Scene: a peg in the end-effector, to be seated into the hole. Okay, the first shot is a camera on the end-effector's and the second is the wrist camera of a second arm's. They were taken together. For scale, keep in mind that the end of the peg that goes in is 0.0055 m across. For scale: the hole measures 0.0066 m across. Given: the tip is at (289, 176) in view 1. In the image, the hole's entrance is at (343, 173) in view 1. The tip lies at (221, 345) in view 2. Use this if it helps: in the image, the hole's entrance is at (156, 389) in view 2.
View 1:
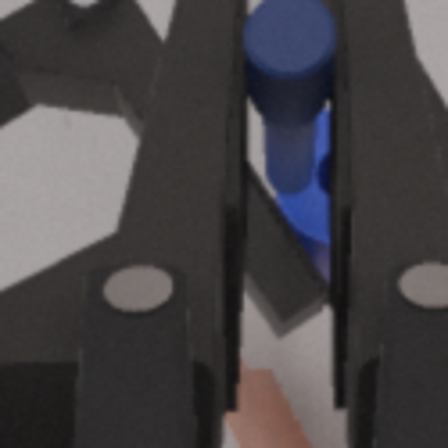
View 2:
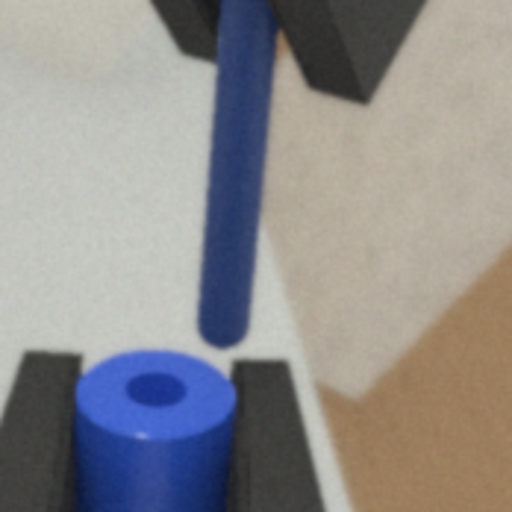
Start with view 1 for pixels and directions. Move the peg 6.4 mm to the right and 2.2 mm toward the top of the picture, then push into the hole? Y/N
Yes. It's already straight, so go ahead.
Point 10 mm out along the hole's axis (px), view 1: (346, 152)
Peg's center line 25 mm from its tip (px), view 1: (289, 124)
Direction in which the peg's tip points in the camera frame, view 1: [-0.09, 0.38, 0.92]
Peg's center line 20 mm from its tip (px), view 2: (237, 167)
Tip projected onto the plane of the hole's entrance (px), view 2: (217, 401)
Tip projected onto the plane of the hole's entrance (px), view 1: (289, 190)
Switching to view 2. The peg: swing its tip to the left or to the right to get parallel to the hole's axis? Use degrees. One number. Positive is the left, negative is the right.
-1
